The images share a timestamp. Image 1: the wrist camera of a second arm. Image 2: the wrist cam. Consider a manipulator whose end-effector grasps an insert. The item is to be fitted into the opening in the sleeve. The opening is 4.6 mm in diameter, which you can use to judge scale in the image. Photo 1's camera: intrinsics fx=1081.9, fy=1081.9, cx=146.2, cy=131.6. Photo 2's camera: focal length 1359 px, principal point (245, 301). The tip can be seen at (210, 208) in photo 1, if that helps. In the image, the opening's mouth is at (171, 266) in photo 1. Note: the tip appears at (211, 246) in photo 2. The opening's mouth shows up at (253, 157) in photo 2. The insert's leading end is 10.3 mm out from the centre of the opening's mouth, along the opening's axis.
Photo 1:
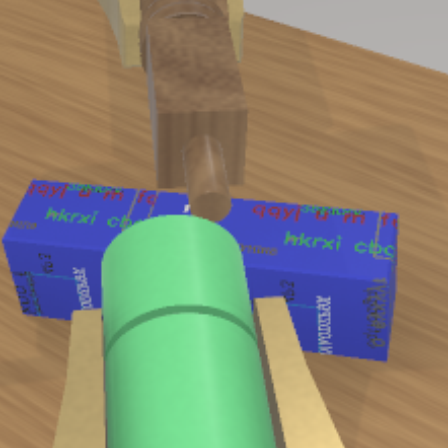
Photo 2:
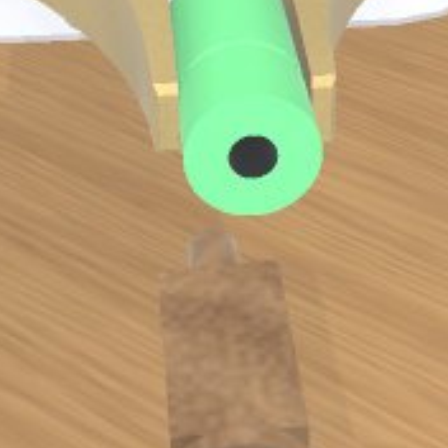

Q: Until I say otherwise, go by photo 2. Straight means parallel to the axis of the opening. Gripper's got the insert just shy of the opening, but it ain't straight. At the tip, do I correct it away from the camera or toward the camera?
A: Away
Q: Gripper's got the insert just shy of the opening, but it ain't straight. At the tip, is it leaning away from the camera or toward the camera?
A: Toward
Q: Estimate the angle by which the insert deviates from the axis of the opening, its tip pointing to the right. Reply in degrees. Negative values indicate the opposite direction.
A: 0.3
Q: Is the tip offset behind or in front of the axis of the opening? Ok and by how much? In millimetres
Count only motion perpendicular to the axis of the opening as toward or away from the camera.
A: 2.1 mm behind
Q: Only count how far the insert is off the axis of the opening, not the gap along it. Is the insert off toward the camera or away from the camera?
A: away from the camera
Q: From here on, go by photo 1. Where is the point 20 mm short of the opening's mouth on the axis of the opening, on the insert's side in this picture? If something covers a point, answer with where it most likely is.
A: (157, 129)
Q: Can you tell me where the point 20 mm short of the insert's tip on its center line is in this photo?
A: (192, 93)
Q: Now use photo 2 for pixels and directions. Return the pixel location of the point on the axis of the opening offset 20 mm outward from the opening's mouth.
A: (278, 282)
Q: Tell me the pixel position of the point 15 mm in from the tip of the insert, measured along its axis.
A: (226, 359)
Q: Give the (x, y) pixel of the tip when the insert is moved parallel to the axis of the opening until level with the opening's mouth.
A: (203, 185)
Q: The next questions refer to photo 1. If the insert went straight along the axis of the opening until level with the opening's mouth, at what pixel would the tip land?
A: (222, 283)
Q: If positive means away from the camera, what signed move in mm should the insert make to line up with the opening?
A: -3.1 mm
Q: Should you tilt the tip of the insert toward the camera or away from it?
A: away
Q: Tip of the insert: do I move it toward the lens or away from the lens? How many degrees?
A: Away from the lens, 1.9°
